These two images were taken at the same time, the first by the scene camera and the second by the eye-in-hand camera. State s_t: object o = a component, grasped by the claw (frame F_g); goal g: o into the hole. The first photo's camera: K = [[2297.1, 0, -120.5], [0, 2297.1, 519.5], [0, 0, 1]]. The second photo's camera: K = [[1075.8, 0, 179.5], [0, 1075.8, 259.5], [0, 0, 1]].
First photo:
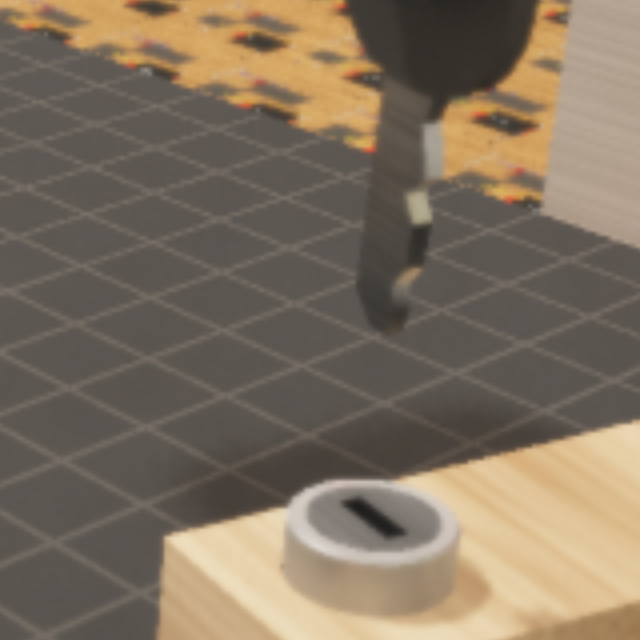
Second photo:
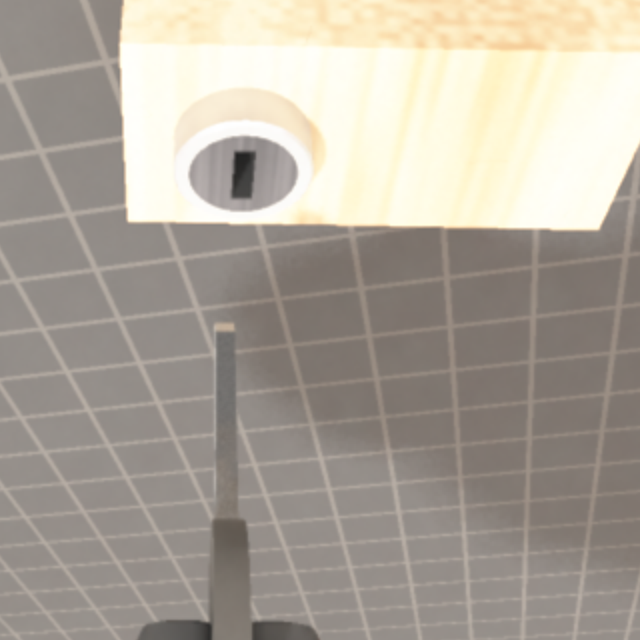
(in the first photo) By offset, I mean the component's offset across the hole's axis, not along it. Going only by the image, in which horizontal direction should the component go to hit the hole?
Rightward
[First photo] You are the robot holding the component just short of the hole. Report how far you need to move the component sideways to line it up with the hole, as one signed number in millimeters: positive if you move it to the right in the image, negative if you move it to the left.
+1.0 mm
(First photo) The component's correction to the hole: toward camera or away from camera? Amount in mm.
Away from camera, 3.0 mm.
